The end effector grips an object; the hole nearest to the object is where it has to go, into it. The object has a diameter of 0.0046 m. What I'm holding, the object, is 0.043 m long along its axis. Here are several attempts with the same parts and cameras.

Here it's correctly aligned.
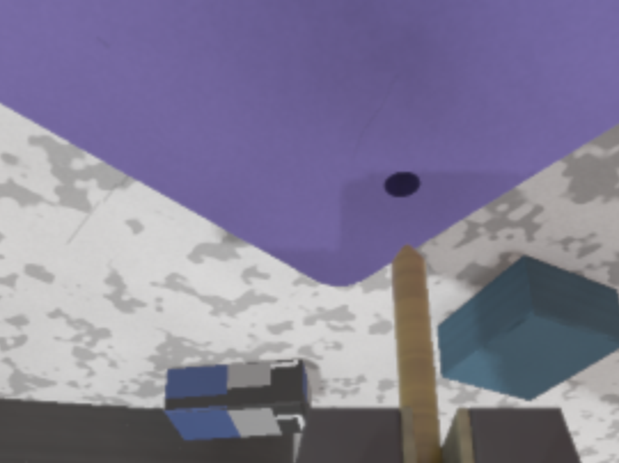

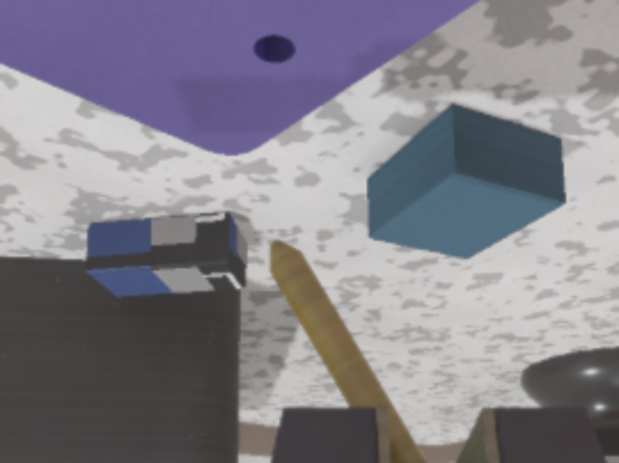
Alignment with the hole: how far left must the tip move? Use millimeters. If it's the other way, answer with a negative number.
0
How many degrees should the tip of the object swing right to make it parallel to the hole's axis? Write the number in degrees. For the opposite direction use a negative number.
+29
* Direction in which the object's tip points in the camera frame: [-0.49, -0.86, 0.15]
